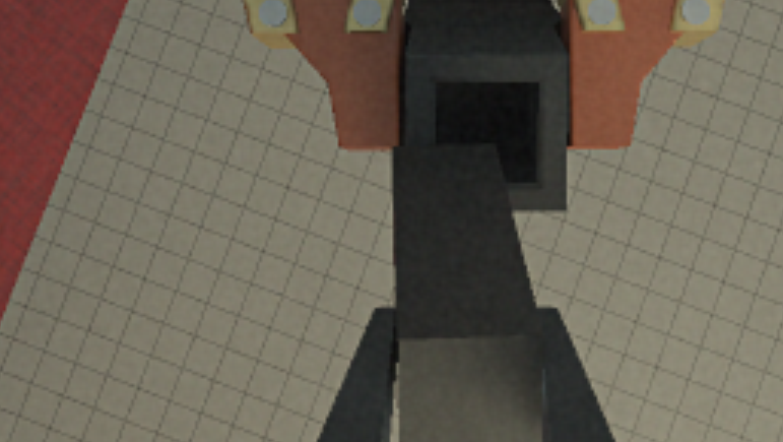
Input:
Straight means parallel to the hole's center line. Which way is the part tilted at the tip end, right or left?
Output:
Left

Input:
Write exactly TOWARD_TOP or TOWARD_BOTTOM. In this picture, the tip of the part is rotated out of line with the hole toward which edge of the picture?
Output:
TOWARD_TOP

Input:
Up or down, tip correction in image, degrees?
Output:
Down 8°

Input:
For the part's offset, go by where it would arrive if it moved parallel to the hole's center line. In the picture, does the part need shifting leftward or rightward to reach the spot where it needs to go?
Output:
It needs shifting rightward.

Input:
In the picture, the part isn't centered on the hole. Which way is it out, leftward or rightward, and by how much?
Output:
Leftward, 6 mm

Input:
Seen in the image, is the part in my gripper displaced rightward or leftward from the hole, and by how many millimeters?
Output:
Leftward, 6 mm

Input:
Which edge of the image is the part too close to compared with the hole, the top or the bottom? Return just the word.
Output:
bottom

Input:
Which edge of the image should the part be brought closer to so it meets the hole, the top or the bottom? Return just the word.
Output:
top
